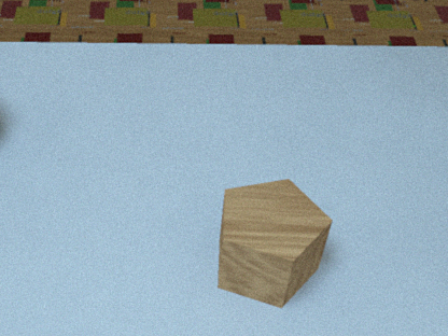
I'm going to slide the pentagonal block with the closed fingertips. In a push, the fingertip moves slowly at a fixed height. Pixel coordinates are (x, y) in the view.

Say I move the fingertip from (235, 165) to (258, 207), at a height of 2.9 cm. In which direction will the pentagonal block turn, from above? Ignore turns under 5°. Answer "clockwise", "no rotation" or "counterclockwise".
no rotation
